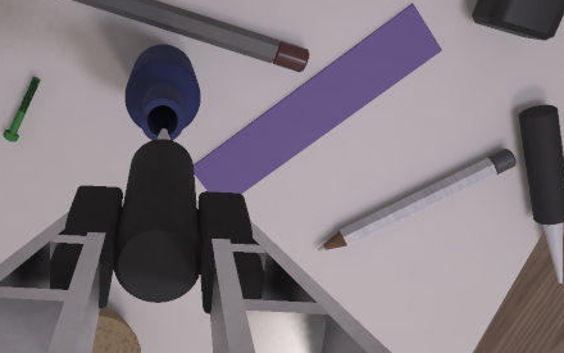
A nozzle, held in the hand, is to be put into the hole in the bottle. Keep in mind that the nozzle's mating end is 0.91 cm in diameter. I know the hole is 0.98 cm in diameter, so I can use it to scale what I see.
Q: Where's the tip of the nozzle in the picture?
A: (163,131)
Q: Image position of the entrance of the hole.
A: (162,121)
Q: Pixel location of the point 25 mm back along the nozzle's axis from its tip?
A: (162,156)
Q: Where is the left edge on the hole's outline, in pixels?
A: (146,121)
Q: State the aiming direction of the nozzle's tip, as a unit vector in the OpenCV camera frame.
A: [0.02, -0.39, 0.92]
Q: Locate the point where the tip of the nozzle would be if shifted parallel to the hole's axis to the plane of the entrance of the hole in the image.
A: (164,124)
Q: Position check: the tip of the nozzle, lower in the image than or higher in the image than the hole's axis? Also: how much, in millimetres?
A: 1.1 mm lower
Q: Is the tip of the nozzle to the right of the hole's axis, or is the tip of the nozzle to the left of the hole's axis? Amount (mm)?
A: 0.5 mm right
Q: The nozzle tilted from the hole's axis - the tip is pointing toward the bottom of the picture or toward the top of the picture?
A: Up
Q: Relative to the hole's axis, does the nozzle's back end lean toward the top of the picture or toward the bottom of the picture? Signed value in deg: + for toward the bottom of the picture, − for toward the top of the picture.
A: 4
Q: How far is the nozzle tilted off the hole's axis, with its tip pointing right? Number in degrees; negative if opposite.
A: 1
